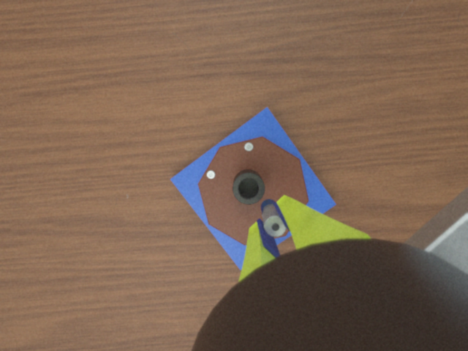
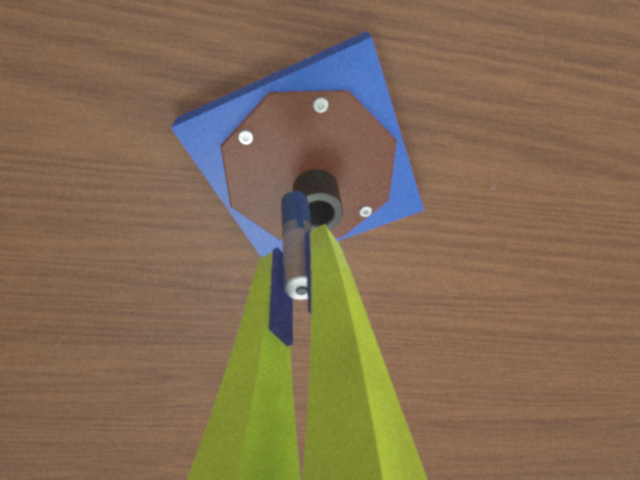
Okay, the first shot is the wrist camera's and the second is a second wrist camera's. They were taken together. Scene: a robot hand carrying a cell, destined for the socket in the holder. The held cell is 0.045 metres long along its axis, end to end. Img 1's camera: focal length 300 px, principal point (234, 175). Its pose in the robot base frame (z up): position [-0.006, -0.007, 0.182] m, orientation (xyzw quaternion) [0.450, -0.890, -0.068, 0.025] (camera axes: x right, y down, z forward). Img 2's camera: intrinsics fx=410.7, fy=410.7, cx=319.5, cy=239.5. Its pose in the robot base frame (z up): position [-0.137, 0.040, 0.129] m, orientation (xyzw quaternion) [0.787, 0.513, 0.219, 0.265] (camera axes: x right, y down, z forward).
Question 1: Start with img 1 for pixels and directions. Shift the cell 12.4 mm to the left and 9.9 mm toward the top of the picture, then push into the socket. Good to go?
No. Tilt the cell's tail end 2° toward the bottom of the picture, pivoting on its tip. Then make that move, and guide it straight in.
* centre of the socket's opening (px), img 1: (248, 188)
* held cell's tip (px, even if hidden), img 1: (269, 207)
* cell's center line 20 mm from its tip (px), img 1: (271, 214)
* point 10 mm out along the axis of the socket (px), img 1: (249, 191)
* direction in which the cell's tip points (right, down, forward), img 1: [0.05, -0.11, 0.99]
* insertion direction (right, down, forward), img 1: [0.02, -0.14, 0.99]
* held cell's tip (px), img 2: (294, 201)
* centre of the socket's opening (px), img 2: (318, 214)
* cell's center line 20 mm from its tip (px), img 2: (297, 236)
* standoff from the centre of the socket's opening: 8.3 mm
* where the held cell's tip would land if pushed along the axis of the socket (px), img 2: (294, 189)
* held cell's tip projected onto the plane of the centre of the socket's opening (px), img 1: (267, 203)

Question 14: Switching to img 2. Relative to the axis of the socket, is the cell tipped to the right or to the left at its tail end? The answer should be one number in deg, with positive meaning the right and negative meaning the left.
1

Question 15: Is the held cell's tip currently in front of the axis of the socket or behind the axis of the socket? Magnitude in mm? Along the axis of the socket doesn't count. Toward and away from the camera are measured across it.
in front, 13.1 mm

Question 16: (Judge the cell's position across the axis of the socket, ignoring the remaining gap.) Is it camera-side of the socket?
Yes.
